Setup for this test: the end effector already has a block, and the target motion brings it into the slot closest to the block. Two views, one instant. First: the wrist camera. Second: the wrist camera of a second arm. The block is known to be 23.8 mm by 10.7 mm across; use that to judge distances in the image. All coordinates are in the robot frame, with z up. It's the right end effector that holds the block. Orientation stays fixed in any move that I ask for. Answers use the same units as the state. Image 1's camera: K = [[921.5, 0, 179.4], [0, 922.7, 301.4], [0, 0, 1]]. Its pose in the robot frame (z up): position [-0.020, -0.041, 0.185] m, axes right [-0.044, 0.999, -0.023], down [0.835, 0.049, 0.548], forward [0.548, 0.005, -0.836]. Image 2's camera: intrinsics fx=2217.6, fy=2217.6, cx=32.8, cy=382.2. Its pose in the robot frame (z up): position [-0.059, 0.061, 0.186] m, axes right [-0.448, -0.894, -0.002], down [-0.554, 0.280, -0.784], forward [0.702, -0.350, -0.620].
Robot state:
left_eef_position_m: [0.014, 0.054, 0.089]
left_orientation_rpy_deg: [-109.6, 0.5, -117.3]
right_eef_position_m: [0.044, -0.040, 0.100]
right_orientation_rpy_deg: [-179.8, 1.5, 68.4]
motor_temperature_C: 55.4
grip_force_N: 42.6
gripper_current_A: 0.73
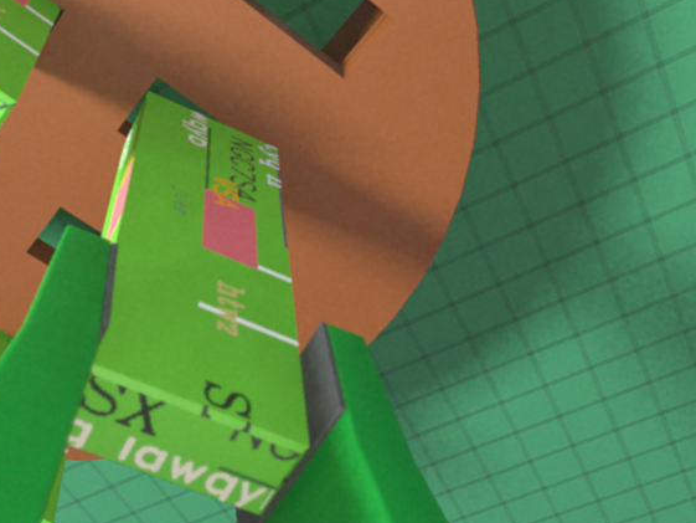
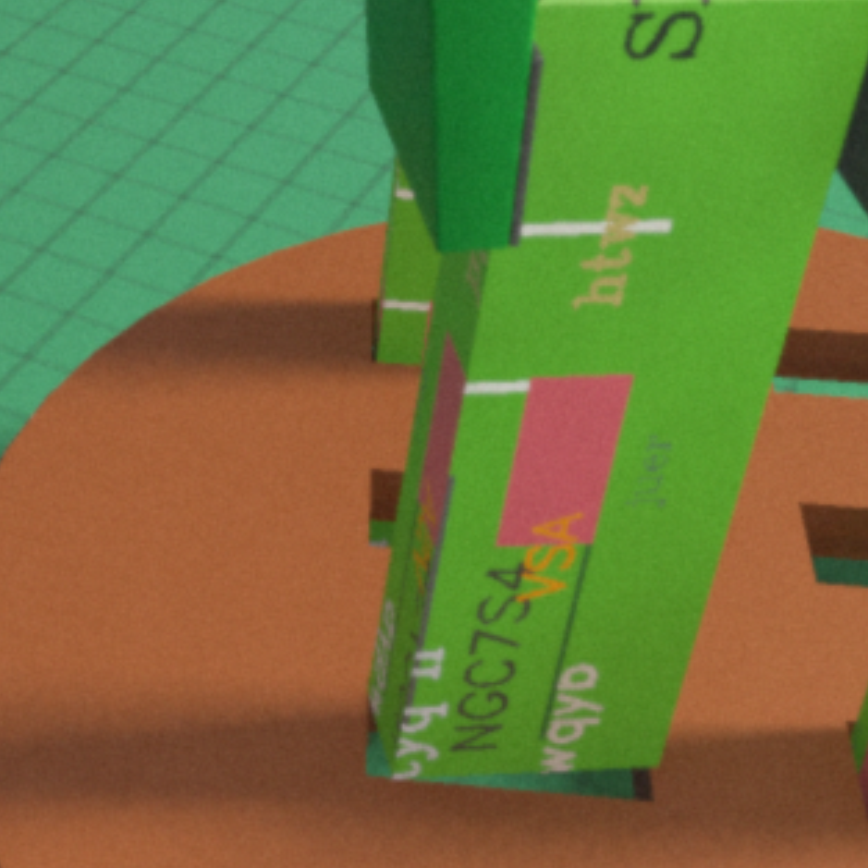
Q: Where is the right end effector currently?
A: [0.044, -0.040, 0.100]
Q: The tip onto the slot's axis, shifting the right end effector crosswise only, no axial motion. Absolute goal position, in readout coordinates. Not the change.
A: [0.045, -0.041, 0.100]
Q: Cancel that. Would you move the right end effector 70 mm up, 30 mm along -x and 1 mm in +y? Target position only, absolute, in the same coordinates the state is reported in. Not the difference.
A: [0.014, -0.039, 0.170]
